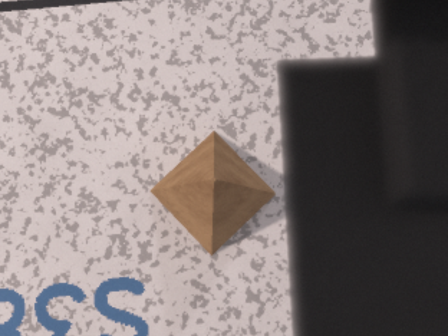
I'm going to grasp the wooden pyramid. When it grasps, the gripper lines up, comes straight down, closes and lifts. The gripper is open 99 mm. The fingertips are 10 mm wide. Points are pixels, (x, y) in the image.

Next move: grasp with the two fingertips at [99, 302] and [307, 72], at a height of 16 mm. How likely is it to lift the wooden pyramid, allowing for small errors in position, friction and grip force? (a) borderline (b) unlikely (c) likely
a
